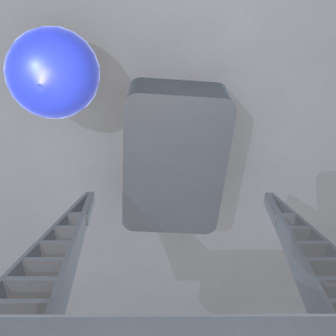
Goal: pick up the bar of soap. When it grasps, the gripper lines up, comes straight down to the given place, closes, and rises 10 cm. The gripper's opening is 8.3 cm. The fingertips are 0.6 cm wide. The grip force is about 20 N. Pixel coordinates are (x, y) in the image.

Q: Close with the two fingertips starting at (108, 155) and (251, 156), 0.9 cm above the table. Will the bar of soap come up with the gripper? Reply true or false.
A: true
